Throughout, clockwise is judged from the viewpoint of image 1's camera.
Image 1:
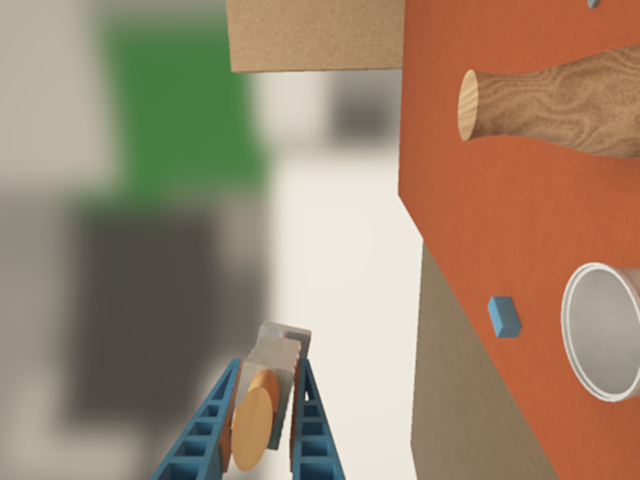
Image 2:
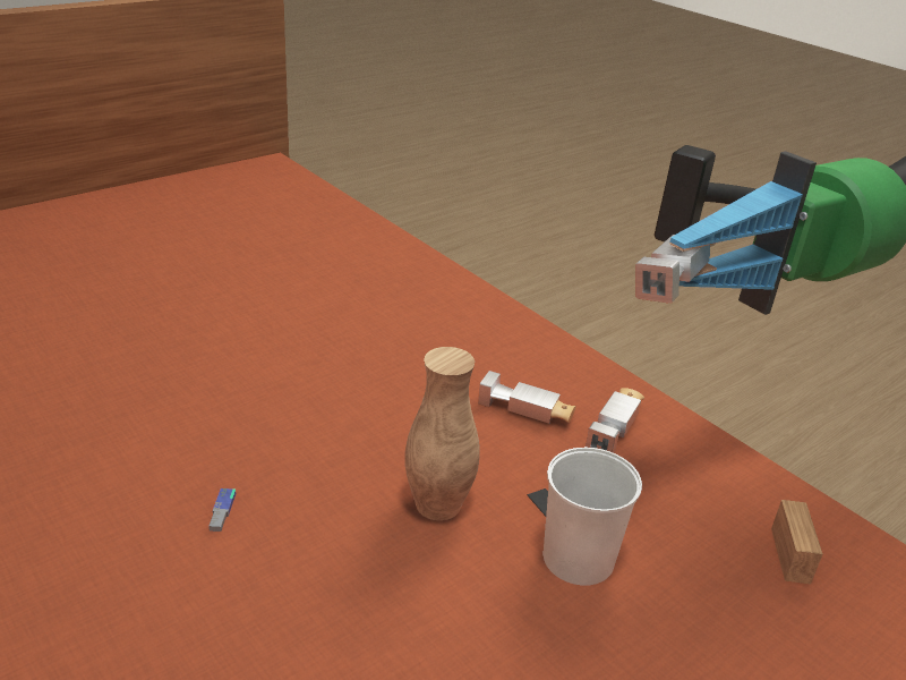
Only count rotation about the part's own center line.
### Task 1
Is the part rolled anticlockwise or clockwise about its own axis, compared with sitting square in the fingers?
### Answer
Clockwise
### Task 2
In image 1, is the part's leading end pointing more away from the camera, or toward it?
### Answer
Away
